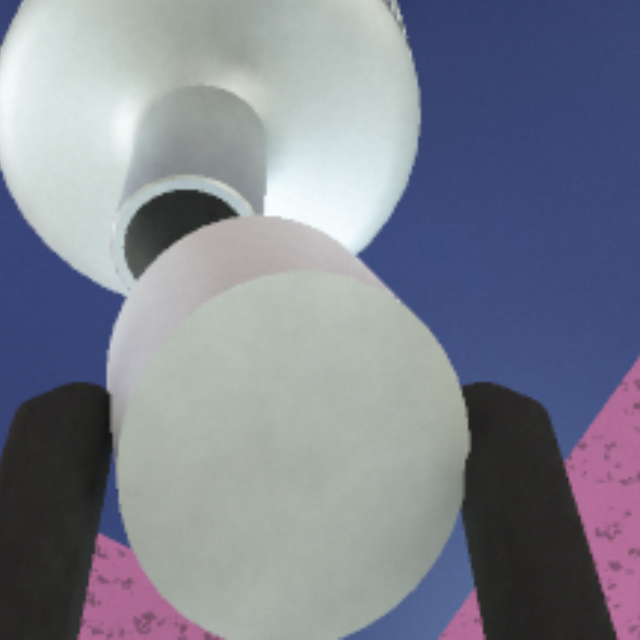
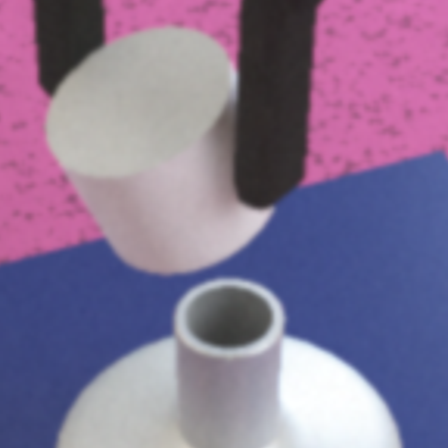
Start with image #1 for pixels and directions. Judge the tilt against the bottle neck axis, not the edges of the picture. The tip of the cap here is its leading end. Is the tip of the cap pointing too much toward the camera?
No

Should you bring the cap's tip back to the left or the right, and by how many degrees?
The right, 8.7°

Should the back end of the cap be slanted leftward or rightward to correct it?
It should be slanted leftward.

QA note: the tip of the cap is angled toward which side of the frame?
Left

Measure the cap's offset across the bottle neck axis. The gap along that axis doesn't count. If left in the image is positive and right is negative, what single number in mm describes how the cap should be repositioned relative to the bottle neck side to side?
+5 mm

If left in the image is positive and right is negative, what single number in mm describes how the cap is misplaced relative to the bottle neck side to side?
-5 mm

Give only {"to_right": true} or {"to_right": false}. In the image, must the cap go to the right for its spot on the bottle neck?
{"to_right": false}
